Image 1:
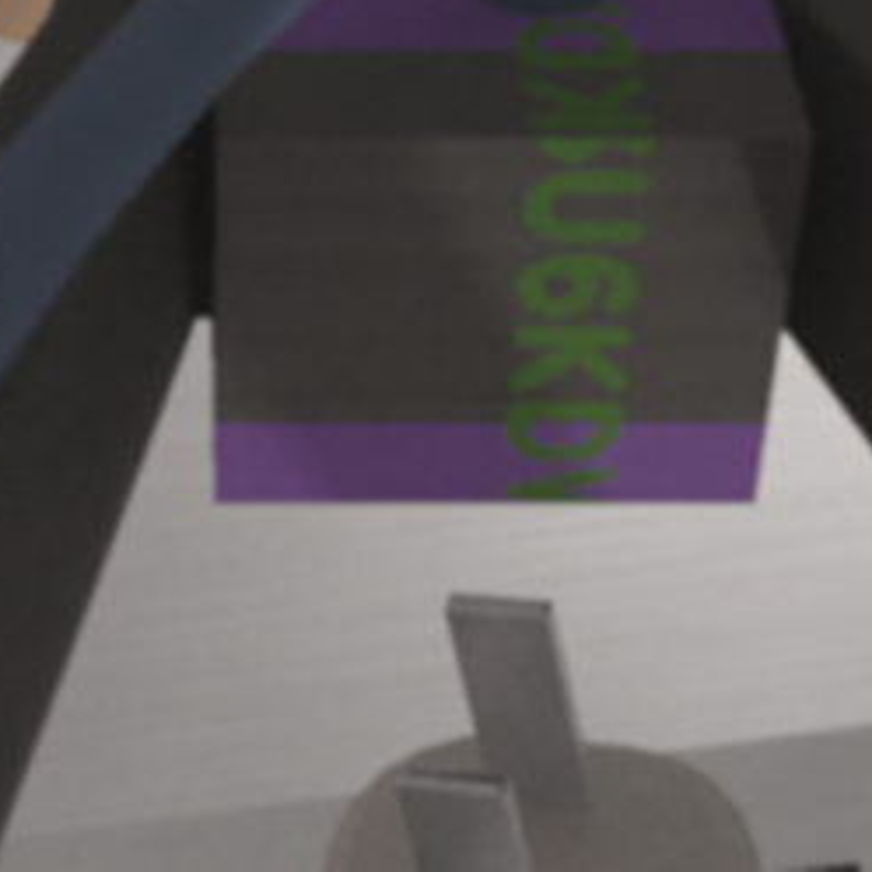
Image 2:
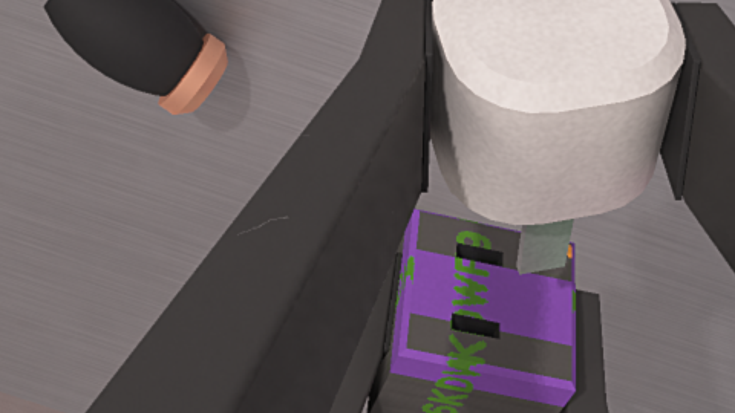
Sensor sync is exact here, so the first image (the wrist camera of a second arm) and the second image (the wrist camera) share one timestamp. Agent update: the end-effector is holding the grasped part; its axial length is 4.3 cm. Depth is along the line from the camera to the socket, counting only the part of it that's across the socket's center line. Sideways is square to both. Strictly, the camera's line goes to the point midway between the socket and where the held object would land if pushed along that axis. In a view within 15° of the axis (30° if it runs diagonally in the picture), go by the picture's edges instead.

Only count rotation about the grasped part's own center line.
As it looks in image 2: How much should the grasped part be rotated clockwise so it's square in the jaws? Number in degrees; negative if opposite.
13.9
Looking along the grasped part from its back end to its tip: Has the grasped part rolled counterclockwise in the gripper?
yes
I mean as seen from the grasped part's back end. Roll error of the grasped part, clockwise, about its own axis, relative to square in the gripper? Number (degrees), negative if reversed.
-13.9
